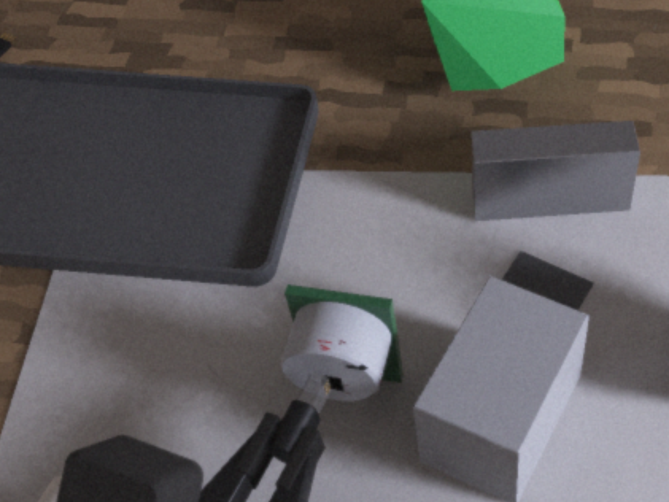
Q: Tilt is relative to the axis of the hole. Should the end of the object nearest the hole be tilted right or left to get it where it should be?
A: left

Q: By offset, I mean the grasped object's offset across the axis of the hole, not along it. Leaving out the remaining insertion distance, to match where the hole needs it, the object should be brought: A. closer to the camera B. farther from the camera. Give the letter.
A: B

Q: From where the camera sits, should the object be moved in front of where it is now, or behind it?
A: behind

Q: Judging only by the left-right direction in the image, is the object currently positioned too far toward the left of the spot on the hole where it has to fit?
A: Yes

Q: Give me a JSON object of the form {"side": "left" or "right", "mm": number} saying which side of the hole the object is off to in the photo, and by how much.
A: {"side": "left", "mm": 5}

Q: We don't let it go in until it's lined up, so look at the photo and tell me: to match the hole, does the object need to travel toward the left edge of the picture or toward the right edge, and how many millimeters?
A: Toward the right edge, 5 mm
